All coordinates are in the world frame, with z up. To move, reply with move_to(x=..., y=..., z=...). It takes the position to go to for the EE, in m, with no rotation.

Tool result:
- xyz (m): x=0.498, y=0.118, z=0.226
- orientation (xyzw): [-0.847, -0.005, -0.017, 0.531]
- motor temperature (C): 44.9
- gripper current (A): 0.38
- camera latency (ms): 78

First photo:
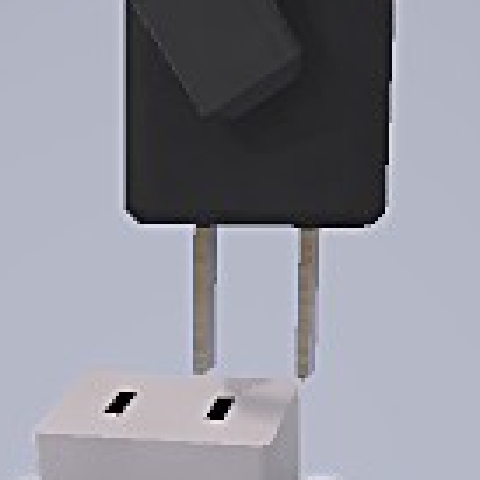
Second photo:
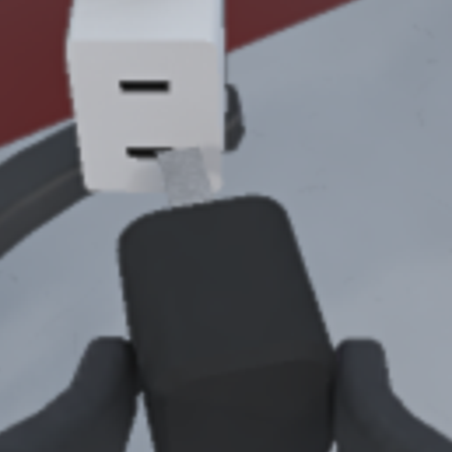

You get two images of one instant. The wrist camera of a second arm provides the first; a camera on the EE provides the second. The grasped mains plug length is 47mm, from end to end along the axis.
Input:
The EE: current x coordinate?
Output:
0.498
